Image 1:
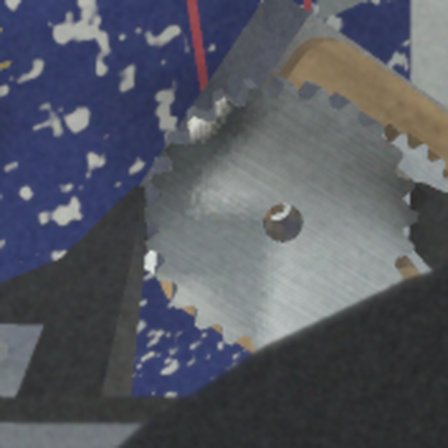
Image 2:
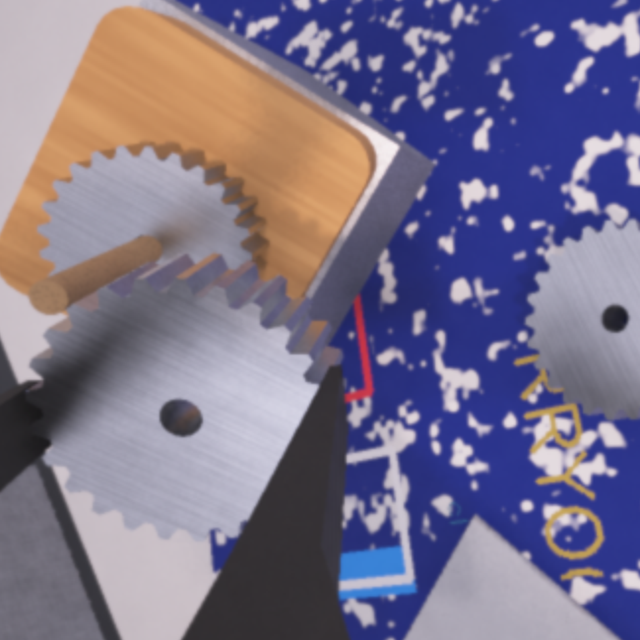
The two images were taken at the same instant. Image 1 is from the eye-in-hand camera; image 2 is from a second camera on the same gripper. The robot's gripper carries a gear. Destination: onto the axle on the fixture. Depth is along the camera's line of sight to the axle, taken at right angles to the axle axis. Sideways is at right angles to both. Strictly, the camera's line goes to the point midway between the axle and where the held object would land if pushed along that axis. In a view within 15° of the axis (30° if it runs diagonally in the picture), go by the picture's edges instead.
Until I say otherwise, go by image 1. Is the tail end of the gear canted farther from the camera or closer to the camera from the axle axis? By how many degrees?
0 degrees
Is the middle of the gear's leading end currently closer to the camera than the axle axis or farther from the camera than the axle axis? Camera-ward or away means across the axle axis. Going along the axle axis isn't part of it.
closer
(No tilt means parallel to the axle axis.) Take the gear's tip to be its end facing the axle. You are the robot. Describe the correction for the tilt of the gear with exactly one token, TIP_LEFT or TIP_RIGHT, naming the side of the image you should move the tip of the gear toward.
TIP_RIGHT
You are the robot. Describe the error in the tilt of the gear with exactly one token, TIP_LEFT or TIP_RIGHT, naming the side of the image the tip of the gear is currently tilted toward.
TIP_LEFT
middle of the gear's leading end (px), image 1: (273, 202)
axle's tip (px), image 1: (407, 282)
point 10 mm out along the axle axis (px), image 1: (417, 298)
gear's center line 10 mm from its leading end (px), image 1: (278, 213)
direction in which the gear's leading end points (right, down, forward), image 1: [0.00, -0.16, 0.99]
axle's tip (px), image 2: (48, 297)
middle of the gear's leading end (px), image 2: (216, 377)
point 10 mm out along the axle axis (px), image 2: (16, 313)
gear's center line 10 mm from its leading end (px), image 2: (197, 399)
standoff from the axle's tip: 1.0 mm
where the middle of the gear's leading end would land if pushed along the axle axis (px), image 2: (217, 375)
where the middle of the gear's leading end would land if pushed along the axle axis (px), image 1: (273, 201)
